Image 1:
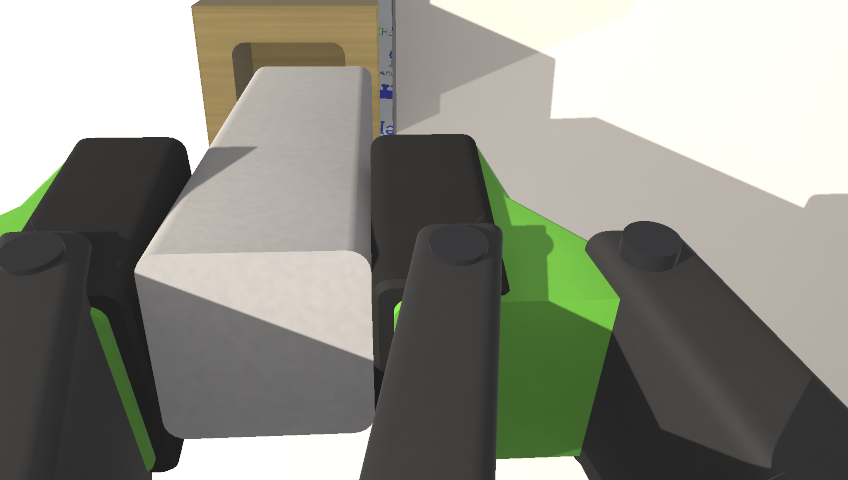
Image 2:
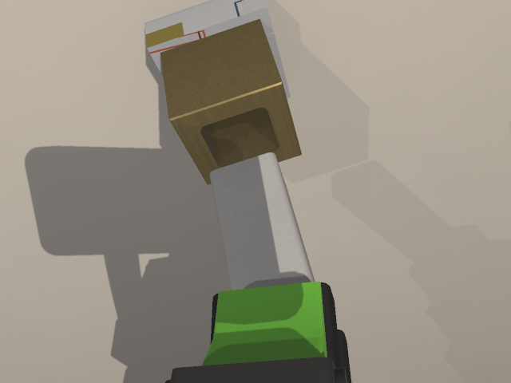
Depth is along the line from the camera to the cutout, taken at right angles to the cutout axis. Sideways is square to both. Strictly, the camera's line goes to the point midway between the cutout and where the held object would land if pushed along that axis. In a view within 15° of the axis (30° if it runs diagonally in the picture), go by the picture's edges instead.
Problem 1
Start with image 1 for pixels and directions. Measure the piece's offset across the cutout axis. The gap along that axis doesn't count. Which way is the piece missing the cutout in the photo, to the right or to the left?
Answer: It's missing it to the right.
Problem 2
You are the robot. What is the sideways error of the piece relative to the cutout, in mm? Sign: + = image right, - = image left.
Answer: +4.9 mm
